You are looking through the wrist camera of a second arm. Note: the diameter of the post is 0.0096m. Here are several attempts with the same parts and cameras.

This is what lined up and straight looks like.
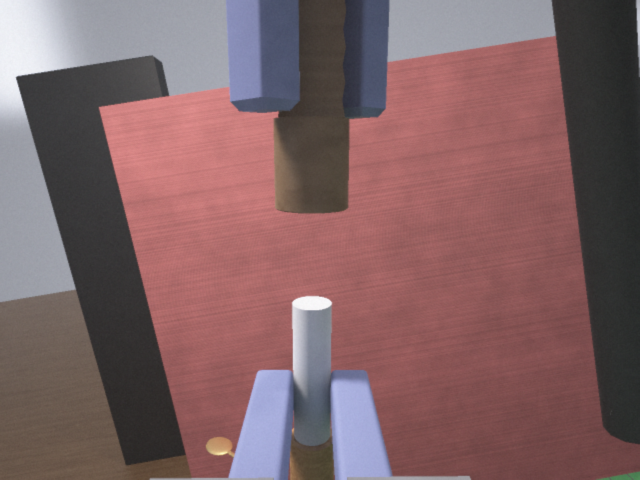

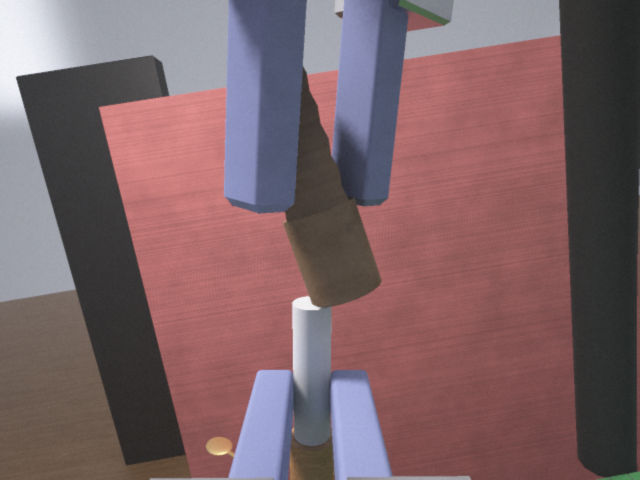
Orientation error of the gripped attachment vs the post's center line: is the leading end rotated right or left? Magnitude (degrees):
19 degrees right
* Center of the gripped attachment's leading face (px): x=346, y=291
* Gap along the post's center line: 5 mm

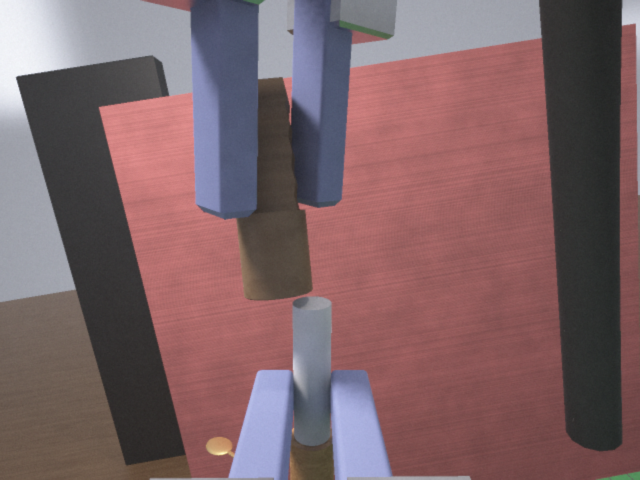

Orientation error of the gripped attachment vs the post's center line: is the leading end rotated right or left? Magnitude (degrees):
5 degrees right
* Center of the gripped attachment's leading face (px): x=278, y=293
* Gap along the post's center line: 2 mm

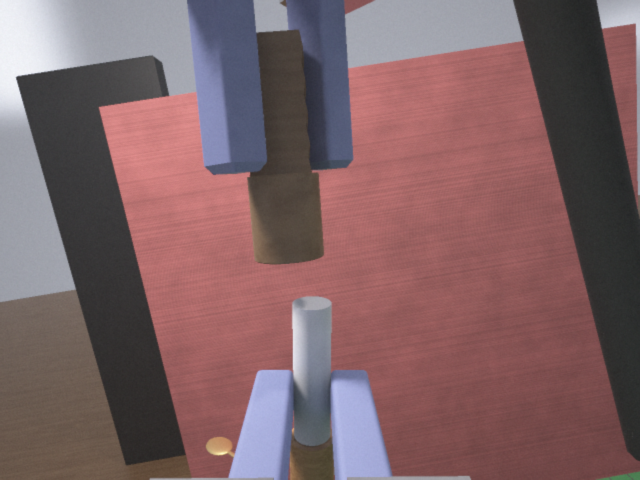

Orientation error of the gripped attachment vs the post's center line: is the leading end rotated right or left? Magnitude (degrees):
4 degrees right
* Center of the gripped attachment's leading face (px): x=289, y=257
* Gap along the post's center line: 11 mm

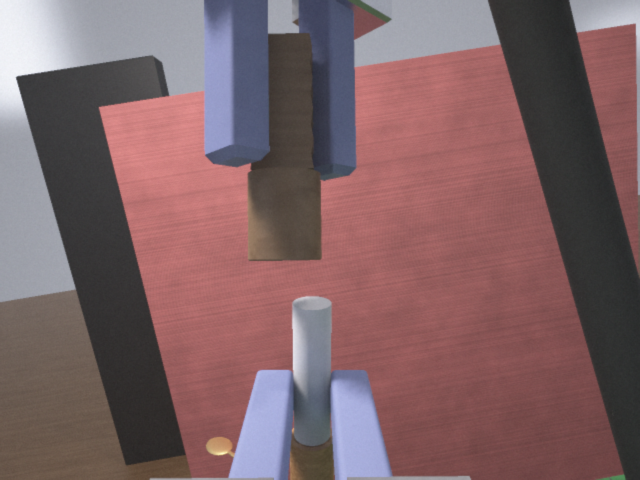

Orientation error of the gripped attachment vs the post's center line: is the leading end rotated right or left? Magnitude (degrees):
0 degrees
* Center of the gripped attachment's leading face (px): x=285, y=260
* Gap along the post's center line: 12 mm
